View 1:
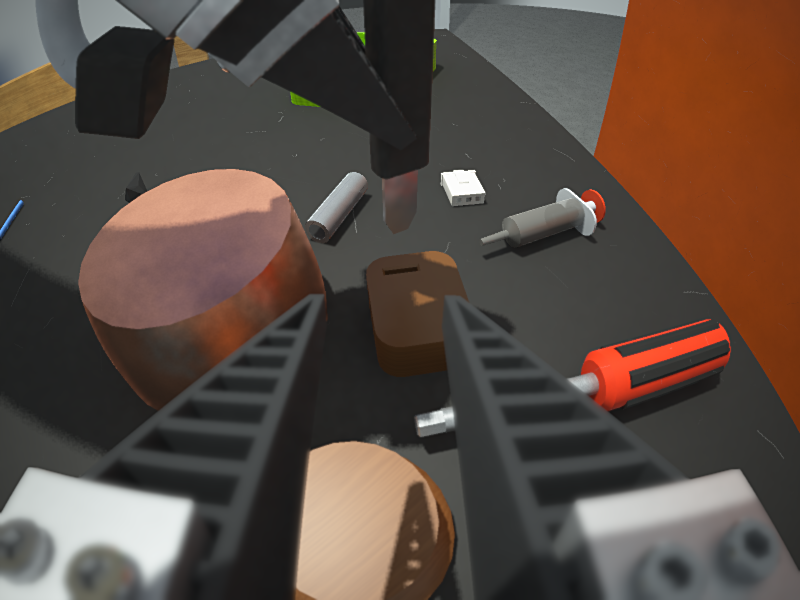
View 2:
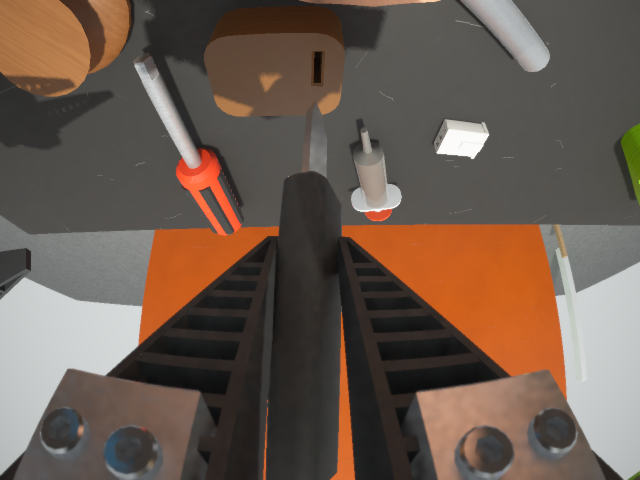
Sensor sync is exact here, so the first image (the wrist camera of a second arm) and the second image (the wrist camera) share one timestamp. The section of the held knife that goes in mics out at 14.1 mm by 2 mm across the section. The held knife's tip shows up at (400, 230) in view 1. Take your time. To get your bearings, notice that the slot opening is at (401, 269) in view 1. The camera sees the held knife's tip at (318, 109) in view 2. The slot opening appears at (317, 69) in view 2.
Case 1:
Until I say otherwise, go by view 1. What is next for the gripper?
Turn the held knife 20 degrees clockwise, as seen from its tail end. Then slide it straight in.

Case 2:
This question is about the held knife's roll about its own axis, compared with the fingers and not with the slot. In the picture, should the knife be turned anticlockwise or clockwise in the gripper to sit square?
clockwise

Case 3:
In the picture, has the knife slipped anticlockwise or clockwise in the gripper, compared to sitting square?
anticlockwise
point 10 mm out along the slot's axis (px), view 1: (401, 252)
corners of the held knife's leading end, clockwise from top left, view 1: (392, 233), (406, 227), (407, 228), (393, 234)
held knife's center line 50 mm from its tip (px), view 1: (399, 122)
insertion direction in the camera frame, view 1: [0.02, 0.65, 0.76]
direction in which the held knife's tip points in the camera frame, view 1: [0.00, 0.63, 0.78]
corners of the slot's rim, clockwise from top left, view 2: (314, 52), (322, 53), (320, 84), (313, 84)
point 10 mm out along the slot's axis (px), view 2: (317, 85)
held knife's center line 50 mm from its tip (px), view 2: (311, 257)
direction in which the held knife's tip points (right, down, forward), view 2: [0.03, -0.92, 0.39]
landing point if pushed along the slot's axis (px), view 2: (317, 68)
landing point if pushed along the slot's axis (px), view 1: (401, 269)
